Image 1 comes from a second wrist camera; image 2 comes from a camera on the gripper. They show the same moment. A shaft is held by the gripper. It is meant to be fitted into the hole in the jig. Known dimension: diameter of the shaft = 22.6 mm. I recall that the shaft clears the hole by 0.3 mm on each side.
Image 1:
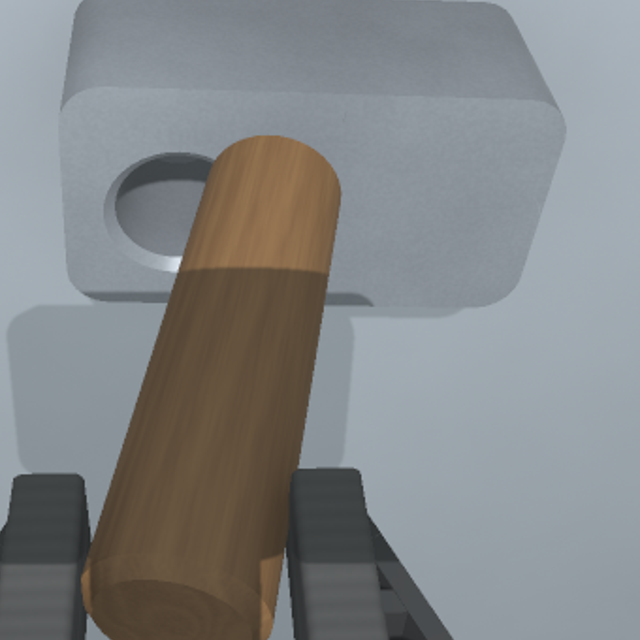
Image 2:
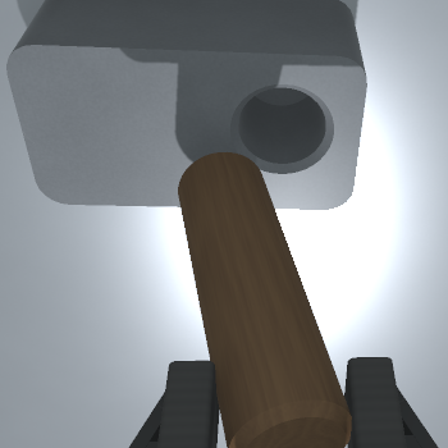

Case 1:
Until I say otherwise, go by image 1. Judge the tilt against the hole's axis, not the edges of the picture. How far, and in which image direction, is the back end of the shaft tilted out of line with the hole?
12° to the left

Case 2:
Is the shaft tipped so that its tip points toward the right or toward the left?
Its tip points toward the right.

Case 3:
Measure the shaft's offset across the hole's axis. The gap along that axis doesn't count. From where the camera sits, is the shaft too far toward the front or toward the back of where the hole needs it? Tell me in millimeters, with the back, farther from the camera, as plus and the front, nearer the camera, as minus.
-10.6 mm

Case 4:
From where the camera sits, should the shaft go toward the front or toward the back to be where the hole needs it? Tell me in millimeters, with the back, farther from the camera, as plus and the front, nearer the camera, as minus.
+10.6 mm

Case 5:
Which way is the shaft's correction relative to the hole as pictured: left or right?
Left

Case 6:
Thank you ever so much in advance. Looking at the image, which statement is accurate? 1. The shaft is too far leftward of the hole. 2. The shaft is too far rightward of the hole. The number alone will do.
2

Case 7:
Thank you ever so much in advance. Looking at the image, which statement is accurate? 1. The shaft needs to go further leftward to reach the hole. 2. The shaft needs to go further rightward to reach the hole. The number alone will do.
1
